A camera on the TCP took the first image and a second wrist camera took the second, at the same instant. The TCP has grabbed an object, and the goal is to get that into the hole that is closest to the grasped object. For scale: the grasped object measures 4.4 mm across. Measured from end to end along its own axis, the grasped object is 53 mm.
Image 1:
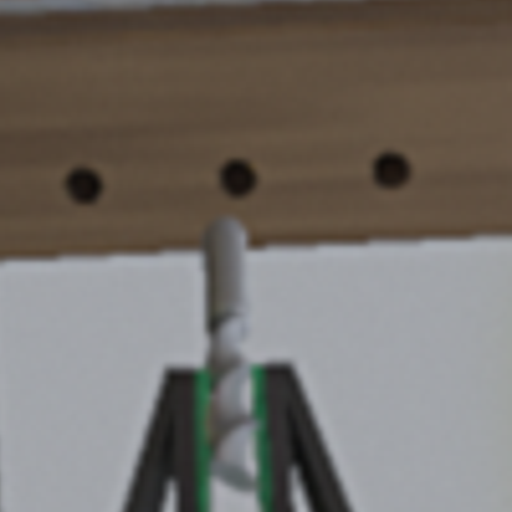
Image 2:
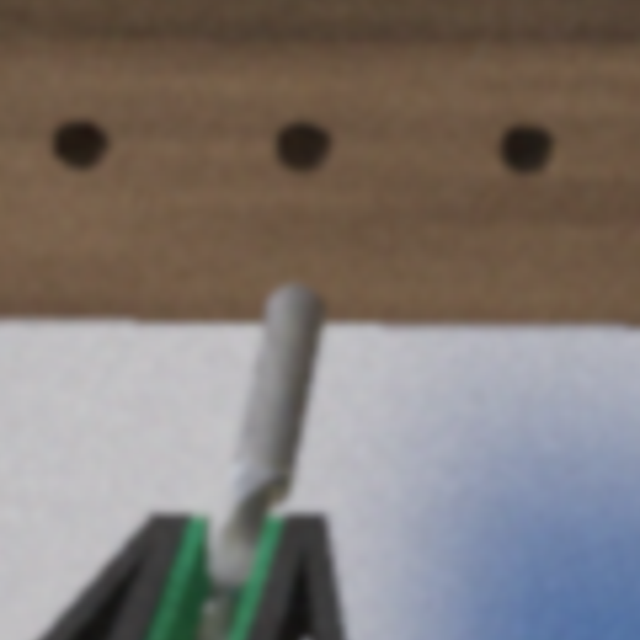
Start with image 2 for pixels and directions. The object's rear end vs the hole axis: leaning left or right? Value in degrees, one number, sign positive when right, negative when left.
0
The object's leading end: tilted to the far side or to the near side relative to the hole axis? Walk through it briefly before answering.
If it were straight, the object would be seen about 35° from end-on
It's seen about 31° from end-on
Its rear end leans 35 - 31 = 4° to the near side, so its leading end points to the far side
Answer: far side
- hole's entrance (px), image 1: (236, 178)
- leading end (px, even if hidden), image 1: (223, 235)
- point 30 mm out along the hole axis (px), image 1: (248, 255)
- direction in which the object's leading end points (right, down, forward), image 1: [-0.01, -0.31, 0.95]
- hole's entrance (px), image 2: (304, 148)
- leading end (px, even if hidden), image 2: (297, 308)
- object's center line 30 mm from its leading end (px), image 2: (248, 539)
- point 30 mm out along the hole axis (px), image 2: (254, 361)
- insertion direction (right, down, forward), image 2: [0.02, -0.47, 0.88]
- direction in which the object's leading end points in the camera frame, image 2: [0.00, -0.40, 0.91]
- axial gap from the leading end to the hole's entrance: 23.0 mm
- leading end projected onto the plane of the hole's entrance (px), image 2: (332, 149)
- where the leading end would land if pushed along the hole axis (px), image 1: (217, 178)
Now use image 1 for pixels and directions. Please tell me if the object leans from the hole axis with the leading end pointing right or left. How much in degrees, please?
right, 1°
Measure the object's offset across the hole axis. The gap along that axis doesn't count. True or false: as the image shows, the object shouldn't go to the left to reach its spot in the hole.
True
